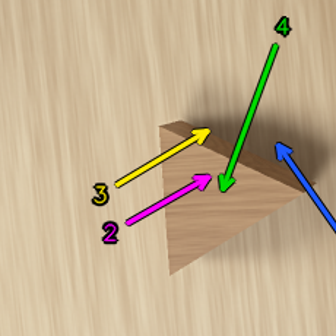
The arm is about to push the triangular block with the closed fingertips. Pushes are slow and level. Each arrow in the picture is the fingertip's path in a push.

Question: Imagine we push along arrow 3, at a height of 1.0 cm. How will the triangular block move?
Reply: It slides, and turns clockwise by about 40° (seen from above).
